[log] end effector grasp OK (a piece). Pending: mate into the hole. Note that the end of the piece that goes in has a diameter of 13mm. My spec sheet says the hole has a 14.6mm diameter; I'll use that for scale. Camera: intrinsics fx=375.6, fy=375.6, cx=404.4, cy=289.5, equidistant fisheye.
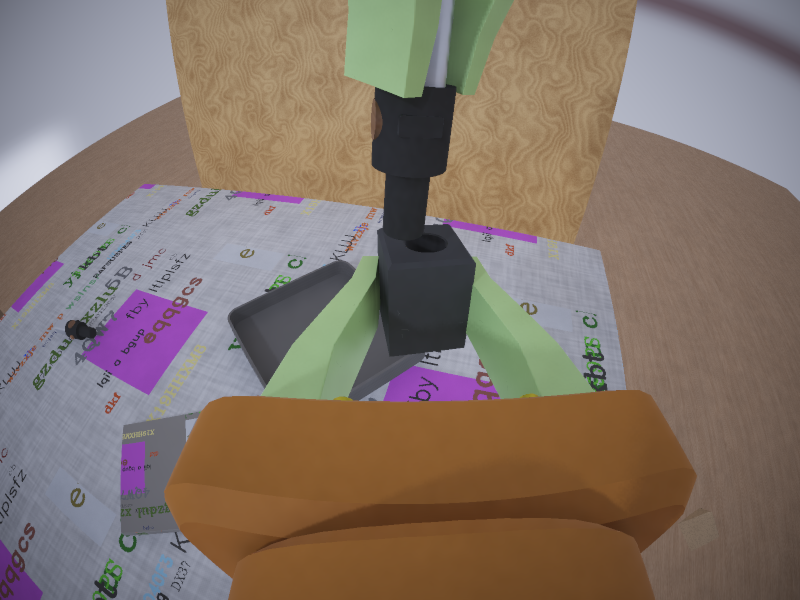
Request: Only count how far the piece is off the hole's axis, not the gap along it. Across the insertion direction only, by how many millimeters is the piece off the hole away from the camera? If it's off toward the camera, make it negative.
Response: -10.2 mm
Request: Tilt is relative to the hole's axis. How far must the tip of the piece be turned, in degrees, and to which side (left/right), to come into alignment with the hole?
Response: 4 degrees, right
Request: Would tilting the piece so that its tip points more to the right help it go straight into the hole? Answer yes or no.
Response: yes
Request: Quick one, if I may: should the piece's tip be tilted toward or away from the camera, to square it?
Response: Toward
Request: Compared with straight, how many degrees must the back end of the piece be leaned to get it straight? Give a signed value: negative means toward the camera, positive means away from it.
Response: +4°
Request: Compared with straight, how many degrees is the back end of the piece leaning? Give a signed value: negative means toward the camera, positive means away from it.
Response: -4°
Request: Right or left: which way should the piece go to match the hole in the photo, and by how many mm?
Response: Right, 7.5 mm
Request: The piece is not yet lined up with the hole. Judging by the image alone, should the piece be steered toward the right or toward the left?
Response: Toward the right
